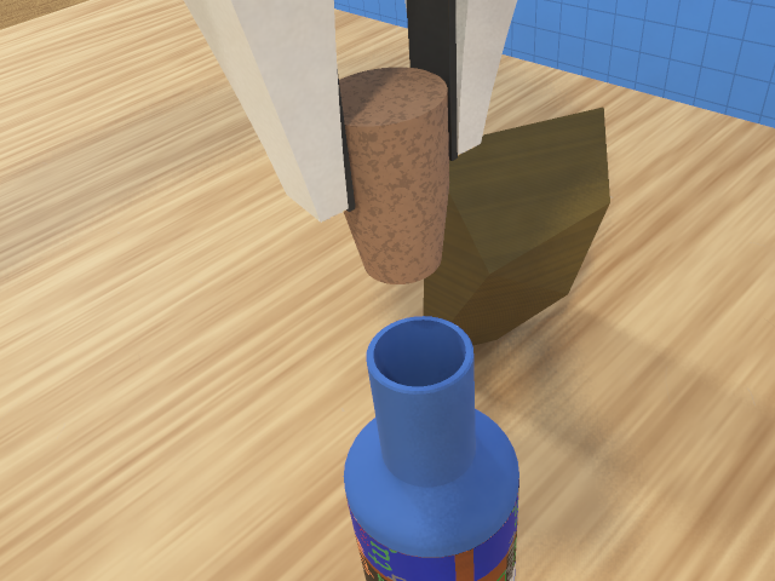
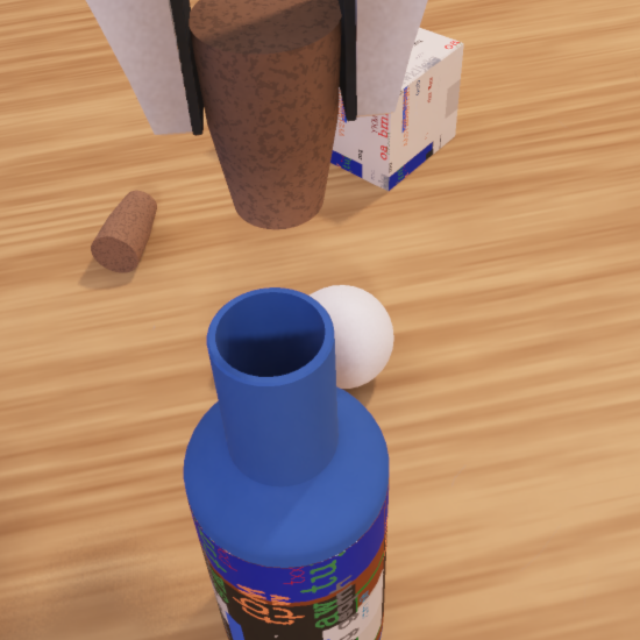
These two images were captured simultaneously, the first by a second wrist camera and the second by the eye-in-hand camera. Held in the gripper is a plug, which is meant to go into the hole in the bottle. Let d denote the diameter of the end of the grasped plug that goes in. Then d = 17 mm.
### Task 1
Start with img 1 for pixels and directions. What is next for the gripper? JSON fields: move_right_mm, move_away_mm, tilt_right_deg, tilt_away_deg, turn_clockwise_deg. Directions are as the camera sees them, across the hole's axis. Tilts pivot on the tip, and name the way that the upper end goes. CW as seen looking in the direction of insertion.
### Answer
{"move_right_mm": 1.4, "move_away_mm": 3.9, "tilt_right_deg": 1, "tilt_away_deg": 0, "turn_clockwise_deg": 0}
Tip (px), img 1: (402, 259)
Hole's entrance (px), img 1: (419, 351)
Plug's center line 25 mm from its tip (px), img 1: (384, 119)
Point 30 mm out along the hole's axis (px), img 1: (407, 223)
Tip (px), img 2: (278, 198)
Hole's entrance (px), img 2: (270, 332)
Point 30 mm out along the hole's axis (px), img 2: (252, 189)
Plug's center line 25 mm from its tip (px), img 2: (267, 41)
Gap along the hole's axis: 25.8 mm
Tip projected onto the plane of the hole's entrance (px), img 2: (289, 319)
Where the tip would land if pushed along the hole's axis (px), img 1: (413, 367)
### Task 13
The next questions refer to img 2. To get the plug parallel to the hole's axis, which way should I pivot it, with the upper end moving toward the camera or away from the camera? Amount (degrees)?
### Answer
Away, 0.7 degrees
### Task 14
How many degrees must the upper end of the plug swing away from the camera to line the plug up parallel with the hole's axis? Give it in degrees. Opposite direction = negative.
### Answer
0.7
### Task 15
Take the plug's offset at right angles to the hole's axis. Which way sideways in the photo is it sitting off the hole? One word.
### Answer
right
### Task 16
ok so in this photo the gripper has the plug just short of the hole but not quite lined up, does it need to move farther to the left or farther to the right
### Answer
farther to the left
